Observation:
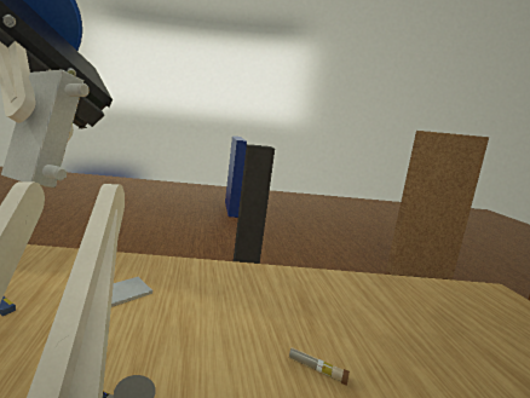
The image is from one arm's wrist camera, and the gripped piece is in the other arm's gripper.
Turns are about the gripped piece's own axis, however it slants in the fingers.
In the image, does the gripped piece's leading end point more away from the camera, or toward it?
Toward
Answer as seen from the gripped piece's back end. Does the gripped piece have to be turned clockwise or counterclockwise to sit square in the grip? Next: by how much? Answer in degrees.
Counterclockwise, 15.0 degrees
